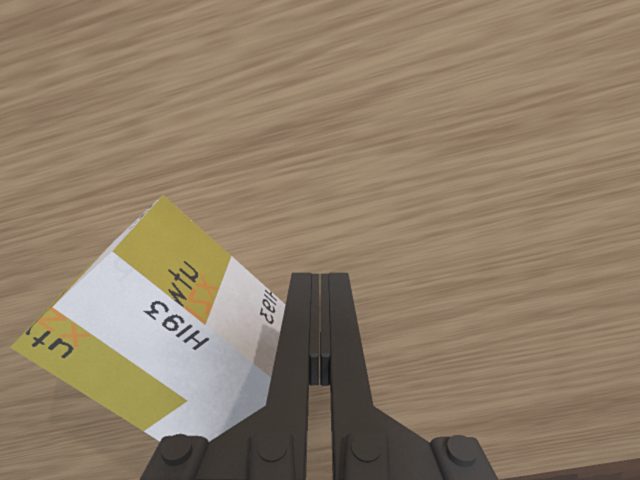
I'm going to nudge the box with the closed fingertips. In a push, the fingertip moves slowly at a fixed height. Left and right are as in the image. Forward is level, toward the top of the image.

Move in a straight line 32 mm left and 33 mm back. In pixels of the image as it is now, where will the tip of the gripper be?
[221, 370]

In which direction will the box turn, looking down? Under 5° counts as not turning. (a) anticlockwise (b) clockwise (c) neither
b

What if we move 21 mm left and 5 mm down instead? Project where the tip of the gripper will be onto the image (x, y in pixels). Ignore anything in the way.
[248, 276]

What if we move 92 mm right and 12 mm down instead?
[617, 264]

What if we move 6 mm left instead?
[300, 286]
